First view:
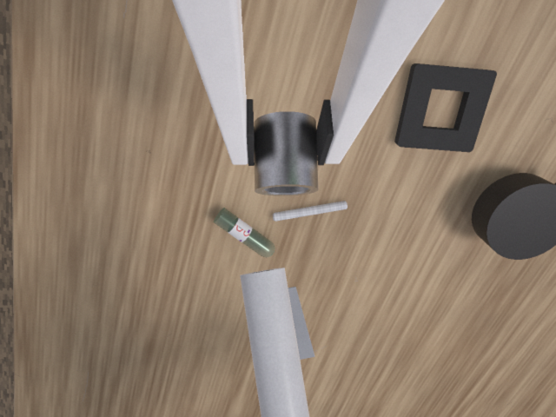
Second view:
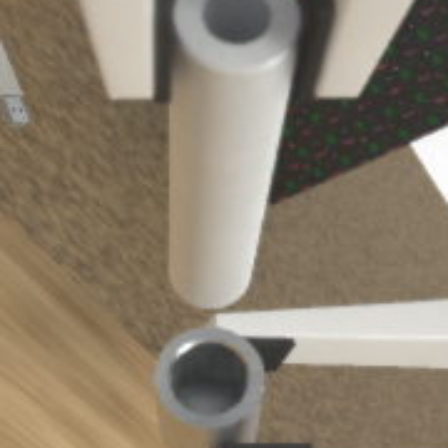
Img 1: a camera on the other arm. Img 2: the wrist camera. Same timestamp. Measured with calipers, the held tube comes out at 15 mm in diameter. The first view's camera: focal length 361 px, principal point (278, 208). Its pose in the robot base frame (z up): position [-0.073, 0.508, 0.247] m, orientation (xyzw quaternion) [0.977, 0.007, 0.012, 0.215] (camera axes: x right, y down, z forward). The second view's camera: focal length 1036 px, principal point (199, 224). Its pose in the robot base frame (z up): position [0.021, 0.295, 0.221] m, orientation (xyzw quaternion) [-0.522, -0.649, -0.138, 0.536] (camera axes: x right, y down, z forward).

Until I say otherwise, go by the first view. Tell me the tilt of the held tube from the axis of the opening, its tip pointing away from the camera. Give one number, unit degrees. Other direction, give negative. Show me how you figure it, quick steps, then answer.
Tip at (262, 271)
30 mm back along its center line: (277, 365)
If it were straight, that would be at (263, 366)
The difference has a component of 0.2 px toward the camera
At about 0.94 px/mm, that's 0.2 / 0.94 = 0.2 mm
Its tail end leans asin(0.2 / 30) = 0° that way
=> 0
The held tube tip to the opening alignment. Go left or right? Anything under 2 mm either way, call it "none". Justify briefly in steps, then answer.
Tip at (262, 271), opening at (286, 190)
Gap along the axis ≈ 27.2 mm
Pushed straight in, it lands at (261, 190)
Its miss has a component of 25.2 px left
Scale that way ≈ 2.92 px/mm
Offset = 25.2 / 2.92 = 8.6 mm
=> right
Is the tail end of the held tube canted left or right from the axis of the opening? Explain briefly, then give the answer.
Tip at (262, 271)
30 mm back along its center line: (277, 365)
If it were straight, that would be at (263, 366)
The difference has a component of 13.6 px right
At about 3.12 px/mm, that's 13.6 / 3.12 = 4.4 mm
Its tail end leans asin(4.4 / 30) = 8° that way, so its tip points left
=> right
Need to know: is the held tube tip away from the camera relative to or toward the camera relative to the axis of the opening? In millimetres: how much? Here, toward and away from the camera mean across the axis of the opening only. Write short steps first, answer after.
The first view: tip at (262, 271), opening at (286, 190)
The second view: tip at (209, 270), opening at (209, 376)
Let g be the gap along the axis, d the offset away from the first view's camera, and s the offset to the right in the first view
s ≈ -8.6 mm
In the first view it looks 26.5 mm out along the axis: 0.98 g + 0.18 d + 0.01 s = 26.5
In the second view it looks -0.5 mm across the axis (right is positive): -0.99 d + 0.17 s = -0.5
Solving: g = 27.3 mm, d = -1.0 mm
=> toward, 1.0 mm
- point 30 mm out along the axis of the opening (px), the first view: (288, 279)
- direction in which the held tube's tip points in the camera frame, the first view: [-0.16, -0.98, 0.13]
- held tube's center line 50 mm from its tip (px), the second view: (224, 135)
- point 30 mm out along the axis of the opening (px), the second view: (211, 305)
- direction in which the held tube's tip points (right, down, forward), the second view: [-0.03, 0.41, 0.91]
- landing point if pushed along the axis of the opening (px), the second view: (208, 336)
